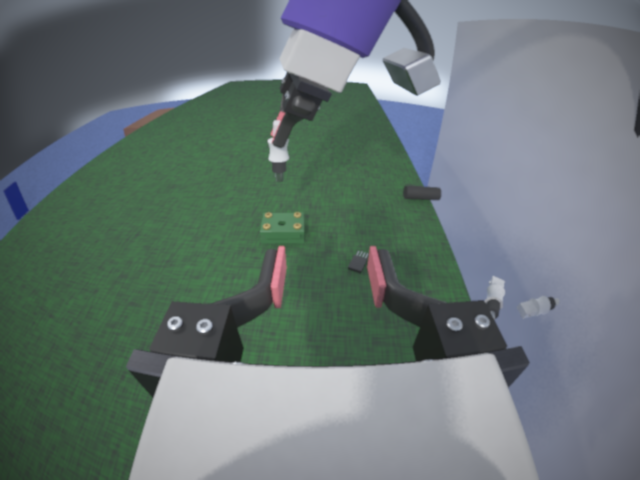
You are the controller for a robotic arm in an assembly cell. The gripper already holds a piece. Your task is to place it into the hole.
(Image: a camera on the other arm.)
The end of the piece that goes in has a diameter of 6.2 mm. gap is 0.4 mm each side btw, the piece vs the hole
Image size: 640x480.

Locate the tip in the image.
(279, 180)
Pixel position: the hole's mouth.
(281, 223)
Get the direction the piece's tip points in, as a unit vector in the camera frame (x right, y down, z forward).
[-0.03, 0.77, 0.63]
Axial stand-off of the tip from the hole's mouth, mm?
40 mm
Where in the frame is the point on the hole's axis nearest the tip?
(279, 182)
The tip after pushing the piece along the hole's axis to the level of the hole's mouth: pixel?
(281, 220)
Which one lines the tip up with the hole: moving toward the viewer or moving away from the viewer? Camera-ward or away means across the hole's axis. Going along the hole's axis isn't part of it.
toward
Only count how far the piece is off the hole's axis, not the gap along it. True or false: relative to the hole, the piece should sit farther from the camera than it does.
False
